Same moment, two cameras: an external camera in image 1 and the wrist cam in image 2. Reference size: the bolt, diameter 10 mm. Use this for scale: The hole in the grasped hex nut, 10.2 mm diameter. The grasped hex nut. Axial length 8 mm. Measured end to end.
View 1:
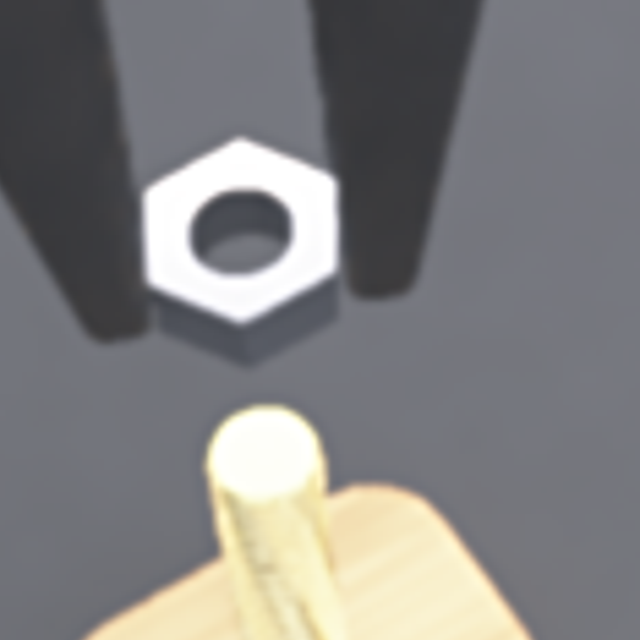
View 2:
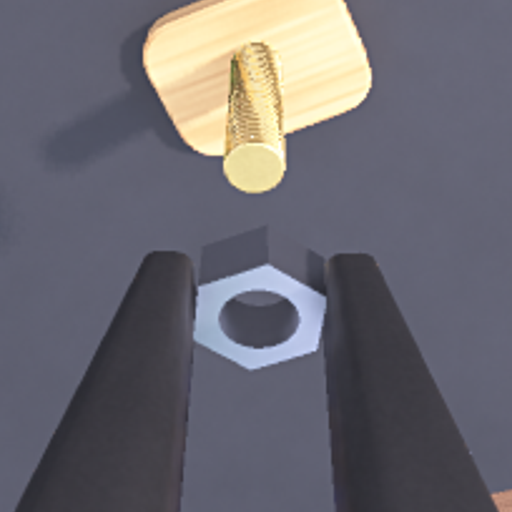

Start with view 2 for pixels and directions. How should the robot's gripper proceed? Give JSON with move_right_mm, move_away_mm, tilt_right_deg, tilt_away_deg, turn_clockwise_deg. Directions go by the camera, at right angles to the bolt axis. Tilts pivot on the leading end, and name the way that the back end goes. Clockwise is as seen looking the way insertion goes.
{"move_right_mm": -1.0, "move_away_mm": 0.6, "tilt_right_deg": 0, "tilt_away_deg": 0, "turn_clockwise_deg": 0}
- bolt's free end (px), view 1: [263, 453]
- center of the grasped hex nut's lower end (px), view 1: [248, 283]
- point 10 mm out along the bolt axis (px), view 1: [254, 396]
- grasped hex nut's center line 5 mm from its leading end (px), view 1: [244, 252]
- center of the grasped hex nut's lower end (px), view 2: [259, 277]
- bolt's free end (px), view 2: [254, 169]
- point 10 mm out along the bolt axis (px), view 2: [253, 205]
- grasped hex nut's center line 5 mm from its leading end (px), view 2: [259, 302]
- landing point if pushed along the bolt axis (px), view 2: [260, 166]
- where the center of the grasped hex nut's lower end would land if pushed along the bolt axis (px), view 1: [273, 447]
